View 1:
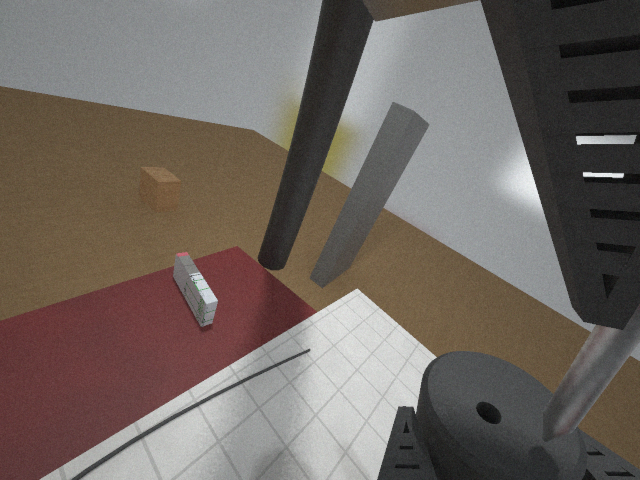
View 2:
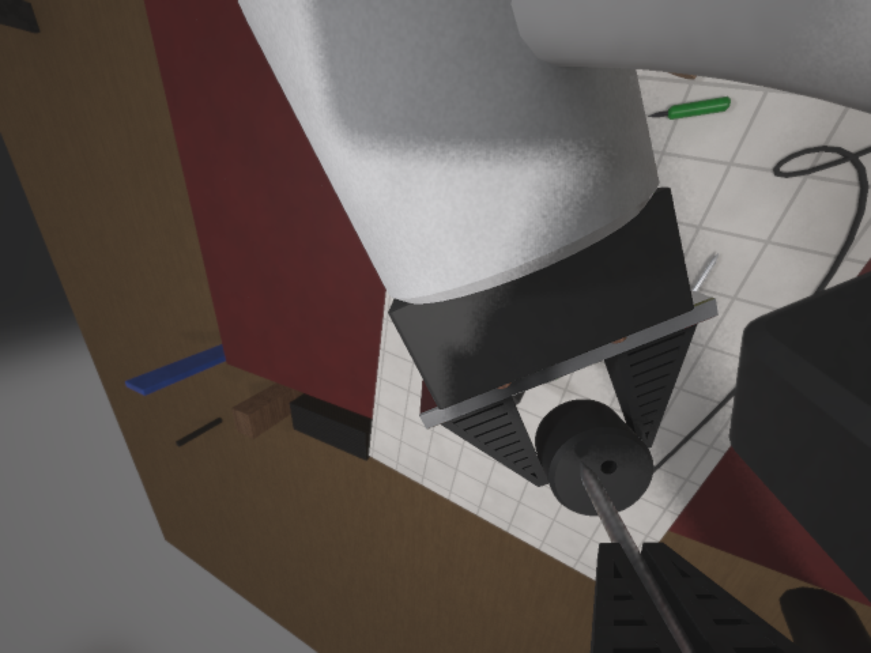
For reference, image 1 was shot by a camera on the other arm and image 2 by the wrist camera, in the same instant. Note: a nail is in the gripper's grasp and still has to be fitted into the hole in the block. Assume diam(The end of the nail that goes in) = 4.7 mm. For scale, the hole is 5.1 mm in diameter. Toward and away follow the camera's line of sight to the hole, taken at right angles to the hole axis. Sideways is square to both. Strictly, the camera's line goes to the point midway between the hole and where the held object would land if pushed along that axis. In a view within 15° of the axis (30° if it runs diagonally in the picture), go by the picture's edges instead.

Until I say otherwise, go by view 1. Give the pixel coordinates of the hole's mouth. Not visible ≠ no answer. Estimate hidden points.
(488, 412)

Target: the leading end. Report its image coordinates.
(544, 440)

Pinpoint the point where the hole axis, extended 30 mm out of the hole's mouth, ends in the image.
(525, 309)

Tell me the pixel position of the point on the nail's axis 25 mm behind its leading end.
(602, 354)

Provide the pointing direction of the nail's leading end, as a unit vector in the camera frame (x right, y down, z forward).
[0.01, 0.90, 0.44]

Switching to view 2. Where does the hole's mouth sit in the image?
(608, 467)

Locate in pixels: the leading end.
(581, 462)

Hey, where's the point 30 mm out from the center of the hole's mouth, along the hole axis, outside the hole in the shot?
(665, 550)

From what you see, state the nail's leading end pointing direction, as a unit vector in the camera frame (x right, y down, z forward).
[0.06, -0.25, 0.97]

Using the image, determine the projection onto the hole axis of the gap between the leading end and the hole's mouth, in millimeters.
1.7 mm

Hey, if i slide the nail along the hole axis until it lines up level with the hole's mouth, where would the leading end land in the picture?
(579, 459)

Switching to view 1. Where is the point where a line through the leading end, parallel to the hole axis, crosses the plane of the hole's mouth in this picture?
(542, 444)

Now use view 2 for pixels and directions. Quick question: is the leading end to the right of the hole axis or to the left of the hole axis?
left

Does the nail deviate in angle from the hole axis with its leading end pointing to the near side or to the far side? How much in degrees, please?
far side, 2°

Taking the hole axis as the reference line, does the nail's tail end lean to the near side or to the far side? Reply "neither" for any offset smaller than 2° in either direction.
neither

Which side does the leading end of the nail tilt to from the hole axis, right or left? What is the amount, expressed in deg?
right, 2°

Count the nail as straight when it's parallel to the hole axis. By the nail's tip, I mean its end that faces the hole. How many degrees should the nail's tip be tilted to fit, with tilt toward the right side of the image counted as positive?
-2°

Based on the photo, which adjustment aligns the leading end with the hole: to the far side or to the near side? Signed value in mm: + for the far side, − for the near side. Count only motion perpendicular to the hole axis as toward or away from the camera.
+7.5

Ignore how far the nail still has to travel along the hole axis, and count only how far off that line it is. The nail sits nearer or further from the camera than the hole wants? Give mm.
Nearer, 7.5 mm.
